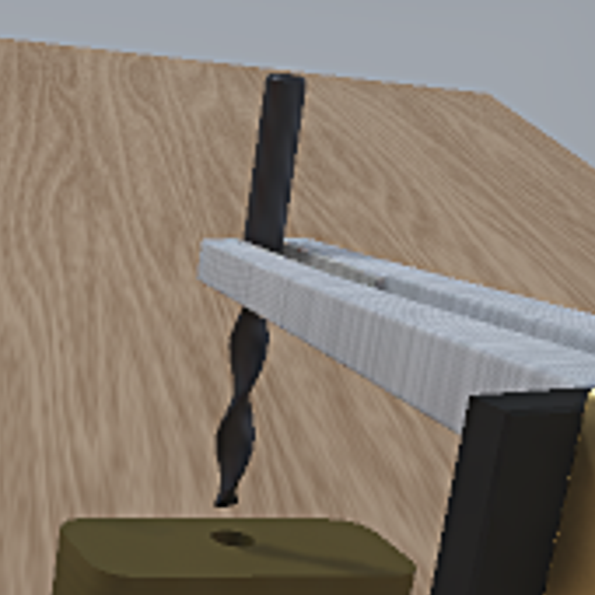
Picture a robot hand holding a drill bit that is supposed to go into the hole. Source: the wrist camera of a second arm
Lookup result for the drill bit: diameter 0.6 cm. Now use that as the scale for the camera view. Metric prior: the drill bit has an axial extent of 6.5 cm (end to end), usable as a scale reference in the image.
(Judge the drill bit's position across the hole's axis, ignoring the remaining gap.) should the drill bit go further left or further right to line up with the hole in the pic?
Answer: further right
